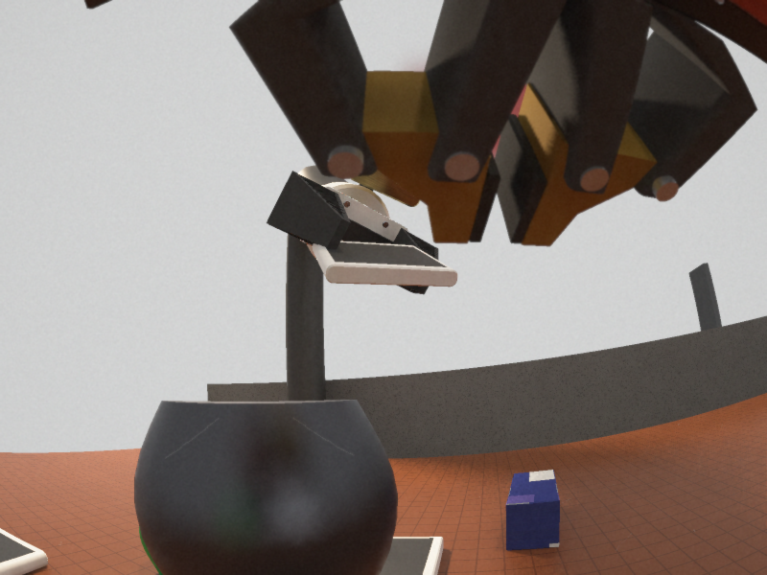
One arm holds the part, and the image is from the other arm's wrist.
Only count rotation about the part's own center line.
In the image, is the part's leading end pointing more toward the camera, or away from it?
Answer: Toward
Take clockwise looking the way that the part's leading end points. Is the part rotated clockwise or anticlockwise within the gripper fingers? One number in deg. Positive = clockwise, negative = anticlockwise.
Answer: 23
